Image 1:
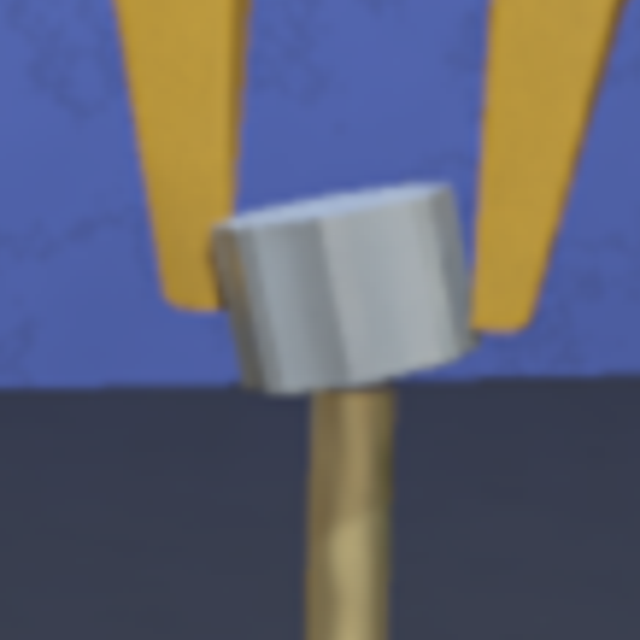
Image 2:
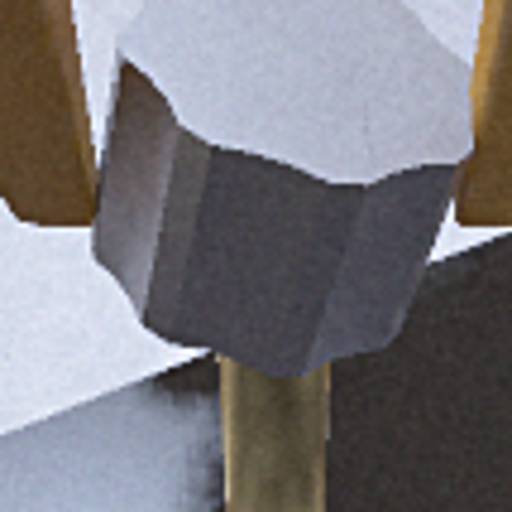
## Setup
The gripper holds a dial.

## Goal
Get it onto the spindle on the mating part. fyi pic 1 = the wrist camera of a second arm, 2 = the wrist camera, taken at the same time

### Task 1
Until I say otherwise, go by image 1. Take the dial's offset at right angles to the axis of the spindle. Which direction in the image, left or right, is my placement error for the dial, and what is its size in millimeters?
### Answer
Right, 1 mm
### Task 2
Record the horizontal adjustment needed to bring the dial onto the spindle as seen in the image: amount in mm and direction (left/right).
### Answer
1 mm left
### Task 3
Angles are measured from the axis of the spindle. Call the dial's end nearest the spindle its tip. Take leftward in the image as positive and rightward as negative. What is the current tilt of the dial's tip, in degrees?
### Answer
-13°
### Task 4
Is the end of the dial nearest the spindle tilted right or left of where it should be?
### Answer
right
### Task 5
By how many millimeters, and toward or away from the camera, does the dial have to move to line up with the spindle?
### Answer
4 mm away from the camera.
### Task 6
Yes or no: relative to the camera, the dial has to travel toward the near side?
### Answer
No
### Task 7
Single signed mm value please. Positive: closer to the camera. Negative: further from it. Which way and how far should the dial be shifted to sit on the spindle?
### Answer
-4
